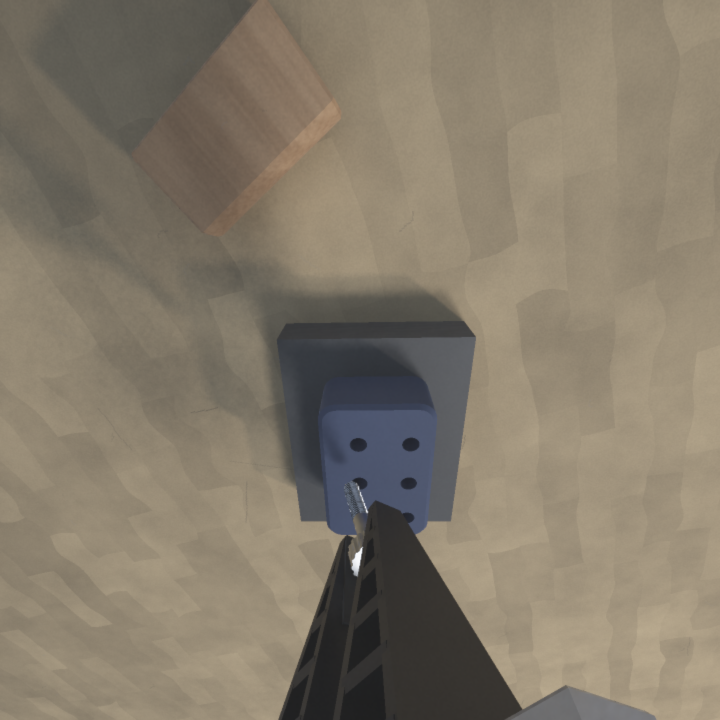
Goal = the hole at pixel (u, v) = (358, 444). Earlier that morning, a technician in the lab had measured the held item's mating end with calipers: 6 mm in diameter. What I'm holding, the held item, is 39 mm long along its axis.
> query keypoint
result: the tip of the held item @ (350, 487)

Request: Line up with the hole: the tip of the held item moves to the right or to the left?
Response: right
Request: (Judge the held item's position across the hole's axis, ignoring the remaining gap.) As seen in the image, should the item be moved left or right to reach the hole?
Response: Right
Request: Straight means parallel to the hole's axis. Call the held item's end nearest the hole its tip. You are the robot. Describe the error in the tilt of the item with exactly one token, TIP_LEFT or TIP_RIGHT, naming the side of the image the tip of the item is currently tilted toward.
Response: TIP_LEFT
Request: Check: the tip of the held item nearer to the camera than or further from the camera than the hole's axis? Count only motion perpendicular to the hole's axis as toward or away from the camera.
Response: further
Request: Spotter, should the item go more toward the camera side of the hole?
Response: Yes
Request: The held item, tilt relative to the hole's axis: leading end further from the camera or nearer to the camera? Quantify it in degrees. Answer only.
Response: further, 13°
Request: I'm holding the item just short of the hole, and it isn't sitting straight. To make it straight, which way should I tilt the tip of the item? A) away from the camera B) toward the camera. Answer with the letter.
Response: B
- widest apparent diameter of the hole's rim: 17 px
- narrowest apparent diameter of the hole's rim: 14 px
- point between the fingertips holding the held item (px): (369, 527)
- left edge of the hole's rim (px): (349, 444)
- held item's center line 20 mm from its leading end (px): (361, 520)
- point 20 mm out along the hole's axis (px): (357, 481)
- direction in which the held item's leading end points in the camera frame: [-0.21, -0.23, 0.95]
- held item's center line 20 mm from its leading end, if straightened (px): (348, 530)
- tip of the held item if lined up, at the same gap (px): (357, 460)
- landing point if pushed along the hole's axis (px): (351, 471)
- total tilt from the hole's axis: 18°
